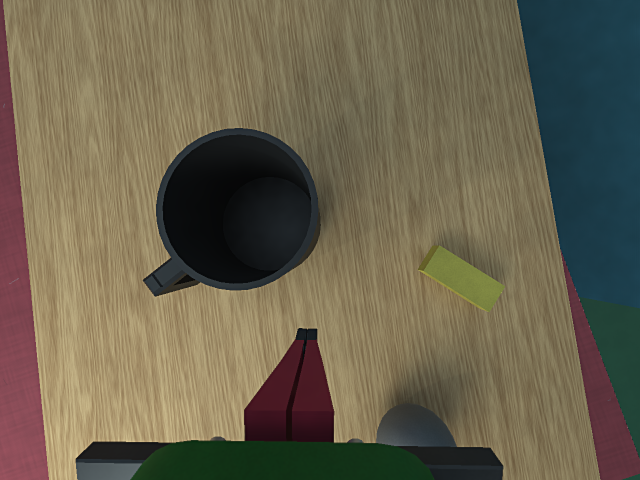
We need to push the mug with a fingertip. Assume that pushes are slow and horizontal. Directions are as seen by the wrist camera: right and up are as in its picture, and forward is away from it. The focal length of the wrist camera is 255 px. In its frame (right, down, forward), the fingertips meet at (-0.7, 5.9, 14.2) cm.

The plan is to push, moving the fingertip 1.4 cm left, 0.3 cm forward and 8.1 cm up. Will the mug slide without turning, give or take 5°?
No

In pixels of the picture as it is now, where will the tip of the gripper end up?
(282, 200)

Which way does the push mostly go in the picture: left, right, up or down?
up

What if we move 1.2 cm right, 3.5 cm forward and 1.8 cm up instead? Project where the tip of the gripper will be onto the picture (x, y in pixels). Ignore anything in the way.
(327, 298)

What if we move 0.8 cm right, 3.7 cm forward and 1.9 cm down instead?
(321, 350)

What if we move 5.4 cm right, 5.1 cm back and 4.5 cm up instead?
(451, 277)

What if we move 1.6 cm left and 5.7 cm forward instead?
(290, 314)

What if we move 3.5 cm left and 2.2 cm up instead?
(244, 304)

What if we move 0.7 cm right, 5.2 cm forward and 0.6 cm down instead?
(320, 325)

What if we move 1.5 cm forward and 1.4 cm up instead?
(308, 313)

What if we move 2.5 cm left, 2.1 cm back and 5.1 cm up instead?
(253, 256)
